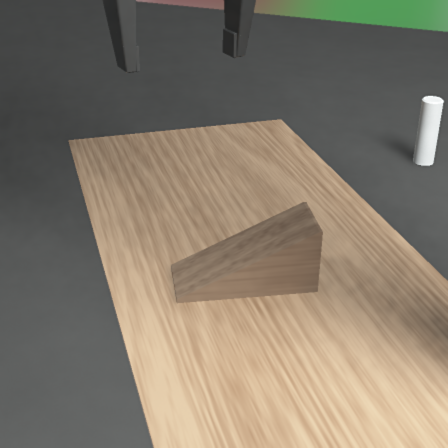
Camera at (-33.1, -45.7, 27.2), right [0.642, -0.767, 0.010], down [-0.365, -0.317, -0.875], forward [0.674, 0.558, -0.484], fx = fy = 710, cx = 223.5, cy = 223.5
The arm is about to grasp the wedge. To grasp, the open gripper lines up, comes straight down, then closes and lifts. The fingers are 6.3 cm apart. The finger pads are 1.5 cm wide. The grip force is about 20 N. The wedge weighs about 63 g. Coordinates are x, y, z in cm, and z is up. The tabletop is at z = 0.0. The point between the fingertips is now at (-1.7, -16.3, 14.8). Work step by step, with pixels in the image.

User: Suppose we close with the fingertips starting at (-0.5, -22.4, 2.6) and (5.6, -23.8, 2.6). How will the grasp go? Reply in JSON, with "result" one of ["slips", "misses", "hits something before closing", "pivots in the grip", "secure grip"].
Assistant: Open fingertips: (266, 258) and (334, 230)
Their height above the table: 2.6 cm
Way in: a finger hits the wedge at (272, 254).
Answer: {"result": "hits something before closing"}
